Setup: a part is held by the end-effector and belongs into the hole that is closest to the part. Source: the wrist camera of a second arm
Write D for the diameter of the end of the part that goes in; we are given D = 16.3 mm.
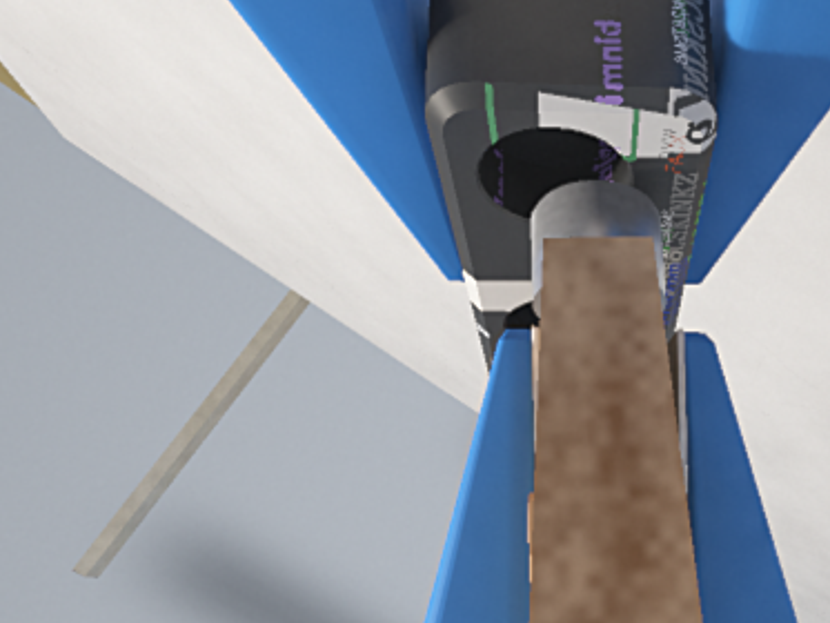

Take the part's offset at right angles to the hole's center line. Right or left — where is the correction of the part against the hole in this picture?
Left
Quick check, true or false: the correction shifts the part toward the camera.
True
